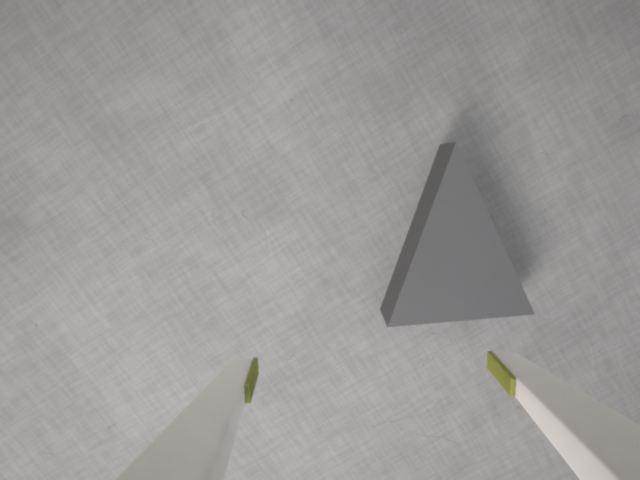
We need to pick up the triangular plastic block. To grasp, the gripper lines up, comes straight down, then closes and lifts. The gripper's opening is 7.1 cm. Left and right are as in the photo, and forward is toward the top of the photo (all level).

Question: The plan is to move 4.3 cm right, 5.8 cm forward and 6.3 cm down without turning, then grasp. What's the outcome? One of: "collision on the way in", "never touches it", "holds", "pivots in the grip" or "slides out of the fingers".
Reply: holds

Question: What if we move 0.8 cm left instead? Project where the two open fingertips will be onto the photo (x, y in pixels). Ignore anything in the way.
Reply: (233, 365) and (461, 359)

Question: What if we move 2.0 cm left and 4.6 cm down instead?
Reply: (227, 312) and (396, 307)

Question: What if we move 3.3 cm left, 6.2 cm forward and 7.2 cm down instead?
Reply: (203, 162) and (359, 157)

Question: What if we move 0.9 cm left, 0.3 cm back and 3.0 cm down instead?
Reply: (247, 336) and (432, 331)

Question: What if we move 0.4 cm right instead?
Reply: (271, 365) and (499, 359)

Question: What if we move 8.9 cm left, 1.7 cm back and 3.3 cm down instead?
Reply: (45, 364) and (224, 359)

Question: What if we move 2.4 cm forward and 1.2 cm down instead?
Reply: (261, 279) and (477, 273)
